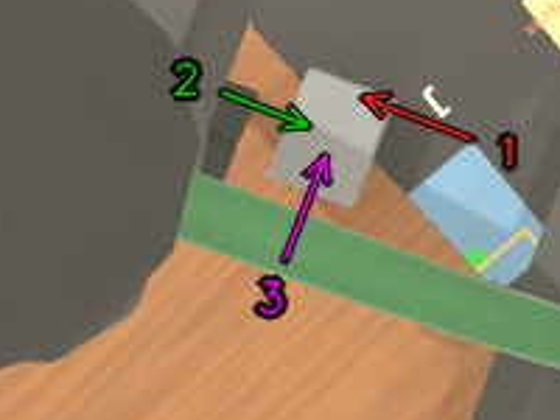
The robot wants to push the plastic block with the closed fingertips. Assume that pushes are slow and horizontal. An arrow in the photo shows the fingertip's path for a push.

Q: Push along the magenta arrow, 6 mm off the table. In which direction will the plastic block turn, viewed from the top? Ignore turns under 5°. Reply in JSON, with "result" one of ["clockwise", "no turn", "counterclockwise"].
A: {"result": "no turn"}
